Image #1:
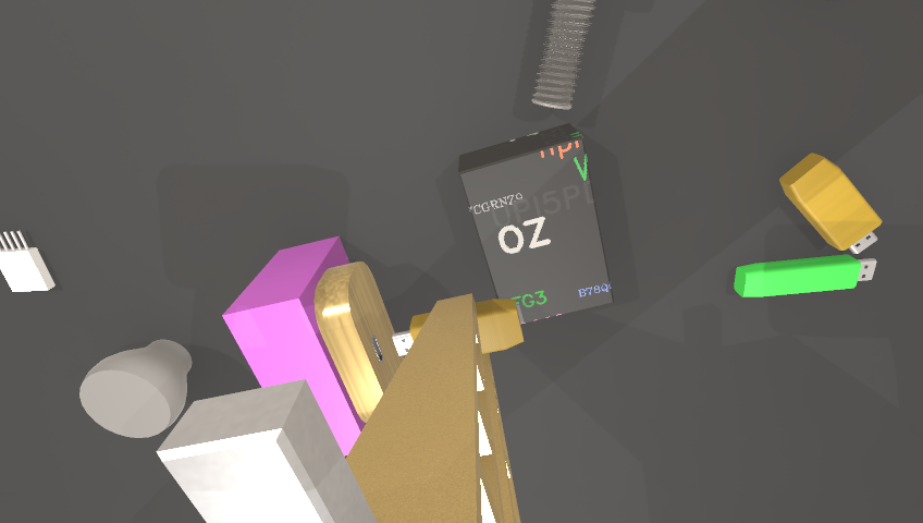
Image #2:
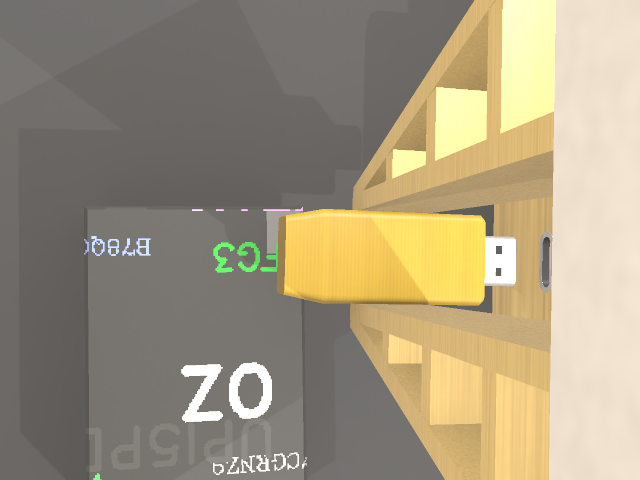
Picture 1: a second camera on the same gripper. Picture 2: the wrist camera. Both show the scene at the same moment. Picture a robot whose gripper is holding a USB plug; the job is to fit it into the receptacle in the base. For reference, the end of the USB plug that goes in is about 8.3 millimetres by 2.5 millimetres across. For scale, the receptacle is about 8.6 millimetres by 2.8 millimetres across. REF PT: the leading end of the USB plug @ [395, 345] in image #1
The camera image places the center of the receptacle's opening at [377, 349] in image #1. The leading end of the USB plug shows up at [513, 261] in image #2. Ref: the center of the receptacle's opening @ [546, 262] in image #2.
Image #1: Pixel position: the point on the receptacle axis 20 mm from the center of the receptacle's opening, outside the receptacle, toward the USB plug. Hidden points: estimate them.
[438, 336]
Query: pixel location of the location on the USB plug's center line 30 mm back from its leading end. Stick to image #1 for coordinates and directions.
[488, 326]
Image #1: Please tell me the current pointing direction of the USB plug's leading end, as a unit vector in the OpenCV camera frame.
[-0.97, 0.21, 0.13]
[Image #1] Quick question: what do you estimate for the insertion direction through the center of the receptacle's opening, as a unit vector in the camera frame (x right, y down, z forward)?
[-0.97, 0.22, 0.13]
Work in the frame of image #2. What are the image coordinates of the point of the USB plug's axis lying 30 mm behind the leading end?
[340, 256]
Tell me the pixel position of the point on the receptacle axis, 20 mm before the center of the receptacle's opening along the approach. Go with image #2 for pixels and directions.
[435, 259]
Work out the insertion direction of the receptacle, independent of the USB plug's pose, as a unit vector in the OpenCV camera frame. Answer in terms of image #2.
[0.97, 0.03, 0.22]
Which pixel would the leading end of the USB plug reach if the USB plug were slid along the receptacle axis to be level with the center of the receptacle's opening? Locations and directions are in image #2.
[546, 262]
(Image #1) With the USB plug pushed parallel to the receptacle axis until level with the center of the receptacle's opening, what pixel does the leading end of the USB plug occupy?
[377, 349]
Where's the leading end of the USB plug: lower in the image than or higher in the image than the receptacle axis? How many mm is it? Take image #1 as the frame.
0.0 mm
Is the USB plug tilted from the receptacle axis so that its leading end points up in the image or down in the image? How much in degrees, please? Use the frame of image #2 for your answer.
0°
